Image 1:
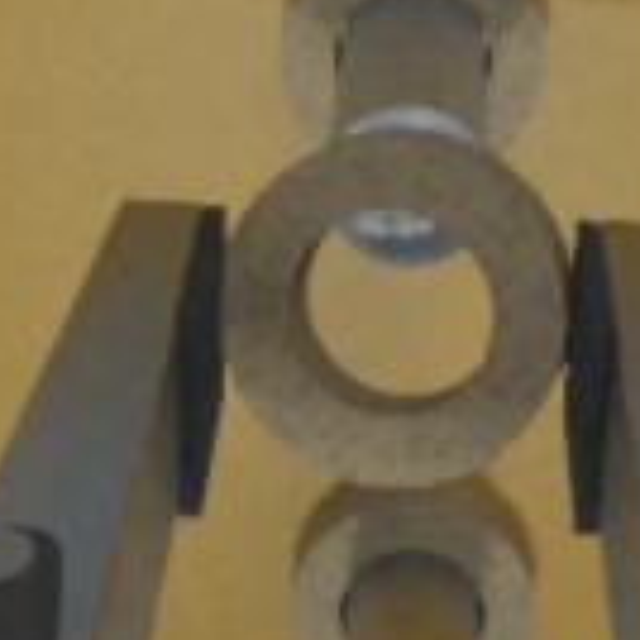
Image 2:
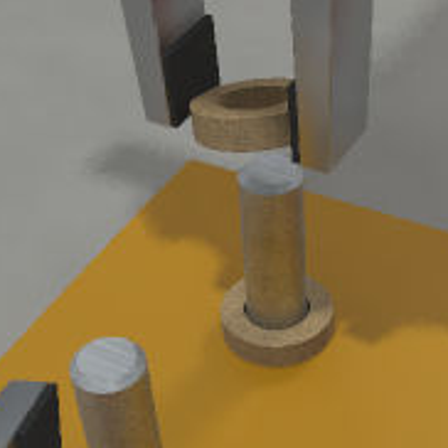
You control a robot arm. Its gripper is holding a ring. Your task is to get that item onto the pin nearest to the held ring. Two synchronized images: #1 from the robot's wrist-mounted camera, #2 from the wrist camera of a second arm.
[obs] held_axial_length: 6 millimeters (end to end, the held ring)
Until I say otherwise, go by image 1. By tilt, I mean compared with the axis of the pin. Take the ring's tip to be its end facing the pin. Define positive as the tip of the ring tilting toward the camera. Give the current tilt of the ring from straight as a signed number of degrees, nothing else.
-11

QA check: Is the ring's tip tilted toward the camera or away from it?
The tip is tilted 11° away from the camera.

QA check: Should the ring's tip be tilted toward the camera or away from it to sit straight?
The tip should be tilted 11° toward the camera.

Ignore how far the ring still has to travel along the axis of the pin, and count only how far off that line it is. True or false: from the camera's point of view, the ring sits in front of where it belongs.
False

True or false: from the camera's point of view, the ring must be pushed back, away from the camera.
False

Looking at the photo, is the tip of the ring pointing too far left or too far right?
It's pointing too far right.

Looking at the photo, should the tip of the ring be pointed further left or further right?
It should be pointed further left.

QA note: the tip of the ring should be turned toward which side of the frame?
Left
